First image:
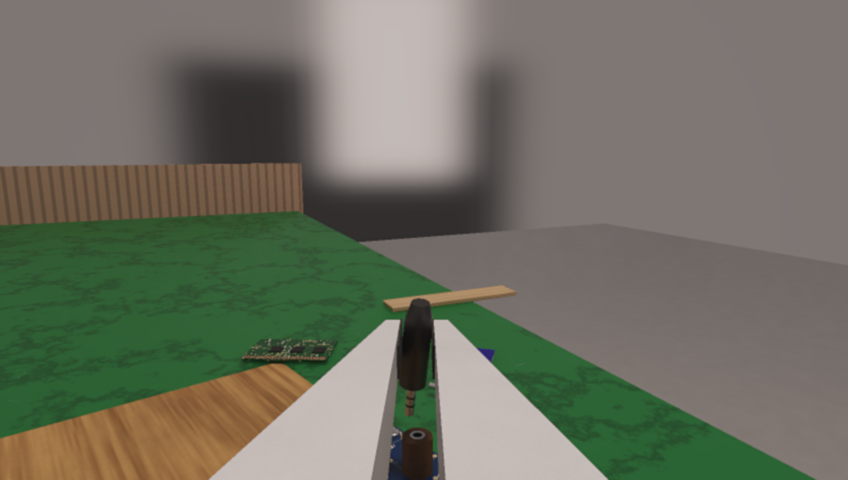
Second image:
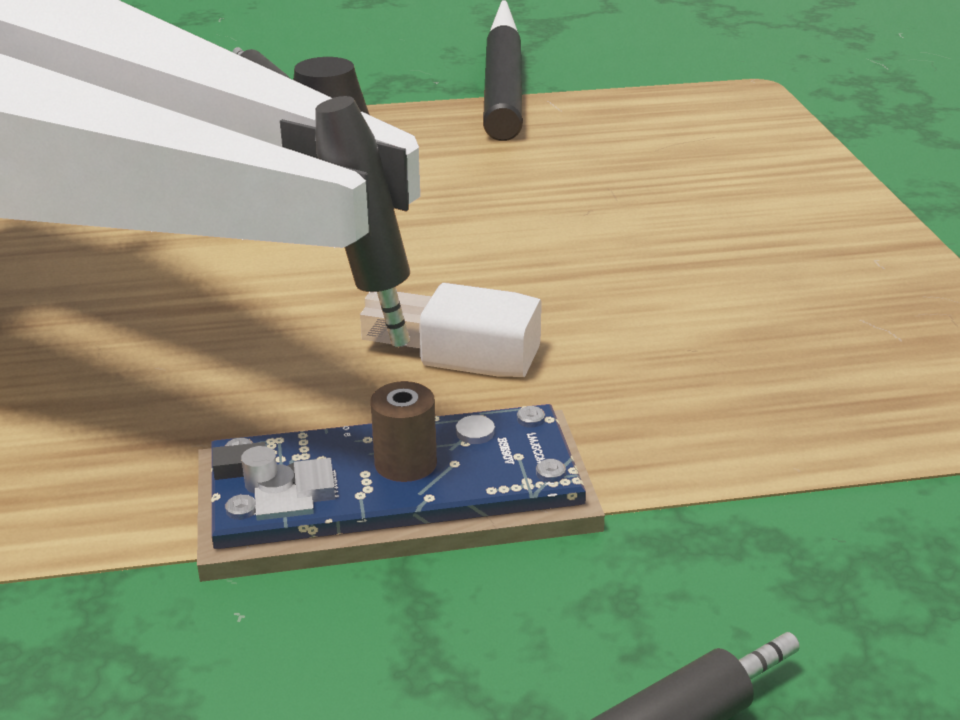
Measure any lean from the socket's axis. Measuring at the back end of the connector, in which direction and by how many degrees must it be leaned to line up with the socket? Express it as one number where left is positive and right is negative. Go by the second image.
-11°

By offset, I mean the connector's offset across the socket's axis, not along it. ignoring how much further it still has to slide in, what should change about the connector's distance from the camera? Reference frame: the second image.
make it closer

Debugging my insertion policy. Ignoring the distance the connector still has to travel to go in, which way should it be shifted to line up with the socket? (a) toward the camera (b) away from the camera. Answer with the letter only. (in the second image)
a
